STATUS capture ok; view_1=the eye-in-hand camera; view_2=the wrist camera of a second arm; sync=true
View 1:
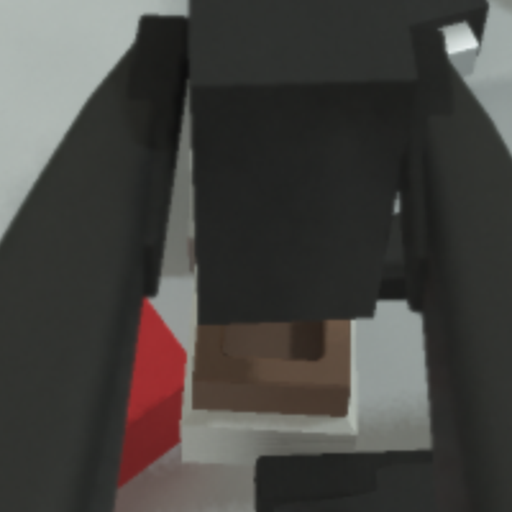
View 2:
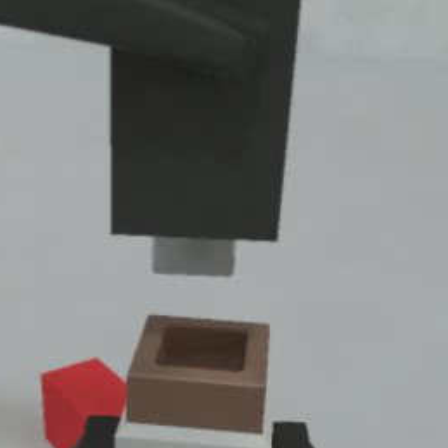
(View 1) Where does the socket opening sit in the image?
(274, 308)
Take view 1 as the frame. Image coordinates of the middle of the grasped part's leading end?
(278, 266)
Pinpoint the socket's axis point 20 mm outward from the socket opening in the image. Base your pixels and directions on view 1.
(279, 230)
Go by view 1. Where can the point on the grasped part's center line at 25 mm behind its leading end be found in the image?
(285, 153)
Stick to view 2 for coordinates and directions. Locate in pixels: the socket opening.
(202, 346)
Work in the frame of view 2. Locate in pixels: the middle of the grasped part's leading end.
(193, 260)
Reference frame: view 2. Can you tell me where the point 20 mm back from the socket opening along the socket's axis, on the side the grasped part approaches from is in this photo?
(208, 231)
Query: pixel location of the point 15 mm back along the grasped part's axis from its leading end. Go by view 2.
(197, 166)
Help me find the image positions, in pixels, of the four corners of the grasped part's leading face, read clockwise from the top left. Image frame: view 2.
(157, 244), (229, 248), (231, 277), (153, 273)
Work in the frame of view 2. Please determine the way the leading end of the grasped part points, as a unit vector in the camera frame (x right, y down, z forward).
[-0.04, 0.91, 0.41]
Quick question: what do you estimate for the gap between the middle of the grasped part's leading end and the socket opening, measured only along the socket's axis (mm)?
15.0
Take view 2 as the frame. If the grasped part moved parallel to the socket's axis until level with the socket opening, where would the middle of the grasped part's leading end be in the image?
(189, 345)
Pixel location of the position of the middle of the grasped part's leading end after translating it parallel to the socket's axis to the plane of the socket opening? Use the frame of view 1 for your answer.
(274, 323)
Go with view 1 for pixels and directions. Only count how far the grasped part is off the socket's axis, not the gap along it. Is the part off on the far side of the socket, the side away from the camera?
No
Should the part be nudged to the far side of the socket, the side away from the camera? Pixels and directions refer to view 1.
Yes
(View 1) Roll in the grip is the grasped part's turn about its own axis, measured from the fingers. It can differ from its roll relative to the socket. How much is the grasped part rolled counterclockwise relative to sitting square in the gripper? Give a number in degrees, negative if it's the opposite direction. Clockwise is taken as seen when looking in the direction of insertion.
6
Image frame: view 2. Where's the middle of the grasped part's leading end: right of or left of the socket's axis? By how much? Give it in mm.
2.1 mm left
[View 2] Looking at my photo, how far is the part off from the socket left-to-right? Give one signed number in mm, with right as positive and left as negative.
-2.1 mm
